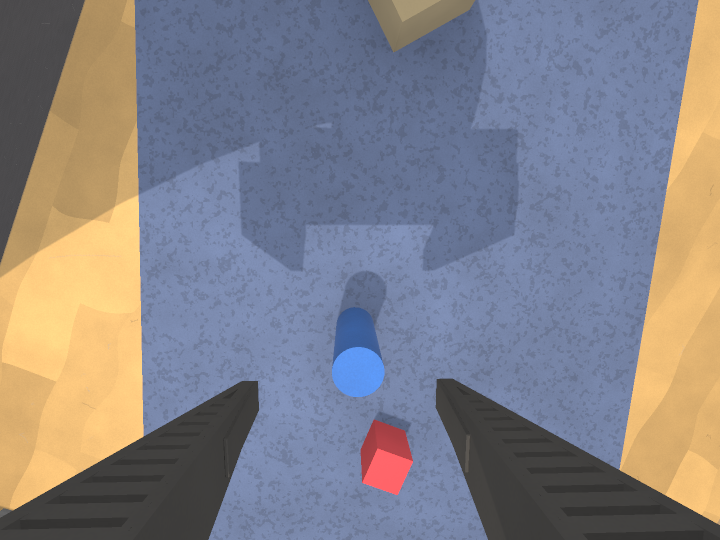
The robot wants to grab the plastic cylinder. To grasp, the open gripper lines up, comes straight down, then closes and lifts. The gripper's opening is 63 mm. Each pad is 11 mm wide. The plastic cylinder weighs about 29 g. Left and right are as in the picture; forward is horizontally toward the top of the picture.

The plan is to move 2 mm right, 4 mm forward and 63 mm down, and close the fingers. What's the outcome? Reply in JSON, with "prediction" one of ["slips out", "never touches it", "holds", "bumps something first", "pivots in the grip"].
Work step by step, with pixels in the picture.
Open fingertips: (288, 331) and (411, 330)
Their height above the table: 45 mm
Way in: clear.
The fingers overlap it by 29 mm from their tips.
Width at the pads: 21 mm
Once gripped, the pads press on it about 20° from head-on.
Weight: about 29 g
Center of mass: (356, 344), 9 mm horizontally from the middle of where it's gripped
The pads can hold that.
Answer: {"prediction": "holds"}
